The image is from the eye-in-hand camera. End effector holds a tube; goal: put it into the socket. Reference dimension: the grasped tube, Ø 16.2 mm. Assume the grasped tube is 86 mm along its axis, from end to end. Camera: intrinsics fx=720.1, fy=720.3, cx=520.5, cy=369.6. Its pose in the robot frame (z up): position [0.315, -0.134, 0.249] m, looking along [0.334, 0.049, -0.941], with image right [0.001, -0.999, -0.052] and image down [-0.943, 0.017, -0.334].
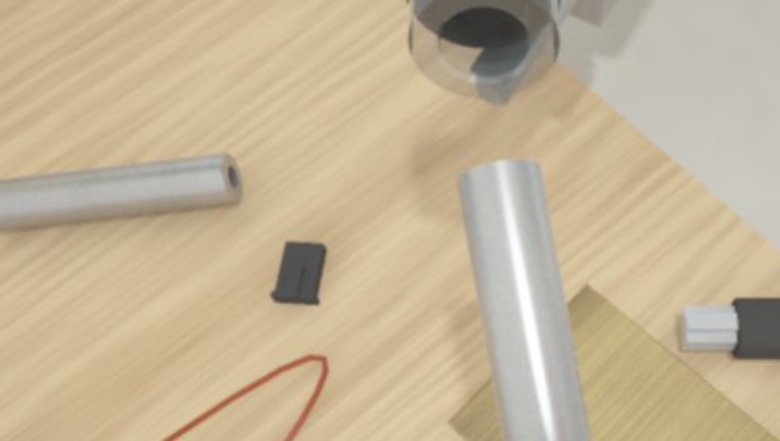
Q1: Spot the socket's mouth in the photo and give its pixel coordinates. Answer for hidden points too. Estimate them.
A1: [484, 47]
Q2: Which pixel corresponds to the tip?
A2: [498, 175]
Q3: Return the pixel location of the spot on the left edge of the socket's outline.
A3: [438, 48]
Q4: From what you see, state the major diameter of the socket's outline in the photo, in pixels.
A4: 92 px
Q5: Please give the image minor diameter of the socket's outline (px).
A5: 69 px
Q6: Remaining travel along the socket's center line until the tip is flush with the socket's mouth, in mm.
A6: 28.1 mm
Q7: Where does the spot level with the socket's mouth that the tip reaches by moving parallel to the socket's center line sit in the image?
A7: [496, 56]
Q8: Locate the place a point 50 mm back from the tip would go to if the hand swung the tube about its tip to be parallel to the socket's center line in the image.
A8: [503, 435]
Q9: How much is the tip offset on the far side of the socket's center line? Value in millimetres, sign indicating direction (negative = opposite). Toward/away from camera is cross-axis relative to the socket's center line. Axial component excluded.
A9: 2.2
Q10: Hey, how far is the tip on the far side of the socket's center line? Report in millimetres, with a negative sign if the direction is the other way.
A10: 2.2
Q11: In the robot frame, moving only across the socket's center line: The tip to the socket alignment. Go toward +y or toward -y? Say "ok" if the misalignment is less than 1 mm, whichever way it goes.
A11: +y
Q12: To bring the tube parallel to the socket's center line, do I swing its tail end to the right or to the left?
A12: left
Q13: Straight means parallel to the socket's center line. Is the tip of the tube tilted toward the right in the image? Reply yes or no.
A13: no
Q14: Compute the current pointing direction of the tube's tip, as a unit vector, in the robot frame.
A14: [0.94, 0.17, 0.29]
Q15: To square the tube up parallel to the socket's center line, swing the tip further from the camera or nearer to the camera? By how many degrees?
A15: further, 16°
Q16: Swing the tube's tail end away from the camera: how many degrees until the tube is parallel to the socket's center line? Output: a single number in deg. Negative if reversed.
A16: -16
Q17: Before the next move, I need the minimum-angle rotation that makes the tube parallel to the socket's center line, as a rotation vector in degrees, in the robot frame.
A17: [0, 17, -8]
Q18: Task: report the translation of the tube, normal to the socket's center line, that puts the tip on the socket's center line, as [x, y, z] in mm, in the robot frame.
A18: [-0.1, 2.1, 2.4]
